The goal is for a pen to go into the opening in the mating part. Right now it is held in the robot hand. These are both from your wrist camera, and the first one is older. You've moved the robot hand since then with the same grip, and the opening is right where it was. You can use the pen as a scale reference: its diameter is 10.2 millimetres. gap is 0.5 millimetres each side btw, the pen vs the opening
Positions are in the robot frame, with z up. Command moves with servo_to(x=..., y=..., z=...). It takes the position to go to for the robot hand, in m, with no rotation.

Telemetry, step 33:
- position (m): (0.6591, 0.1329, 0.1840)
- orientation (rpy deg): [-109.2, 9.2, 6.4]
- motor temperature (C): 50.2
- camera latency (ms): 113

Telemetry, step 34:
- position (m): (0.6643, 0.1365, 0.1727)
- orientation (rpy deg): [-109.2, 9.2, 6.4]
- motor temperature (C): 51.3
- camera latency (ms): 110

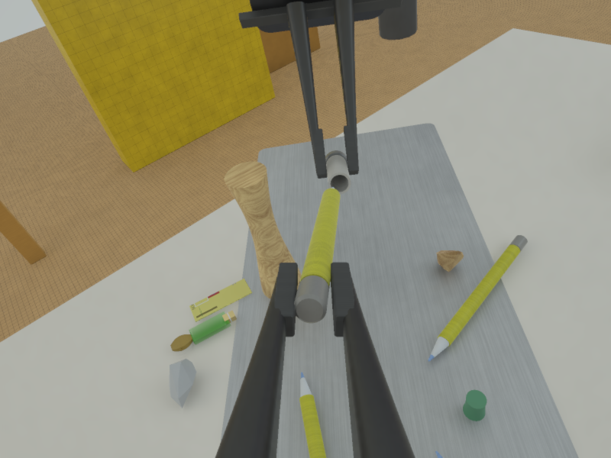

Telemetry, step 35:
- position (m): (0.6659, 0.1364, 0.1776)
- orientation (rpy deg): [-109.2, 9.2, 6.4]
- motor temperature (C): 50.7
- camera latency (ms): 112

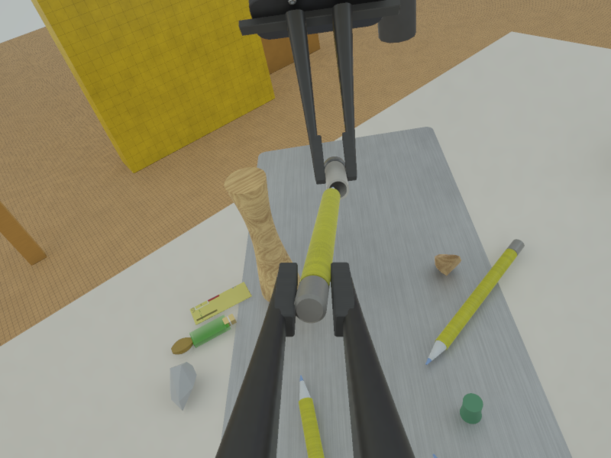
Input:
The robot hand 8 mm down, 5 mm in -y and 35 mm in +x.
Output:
servo_to(x=0.7009, y=0.1314, z=0.1696)
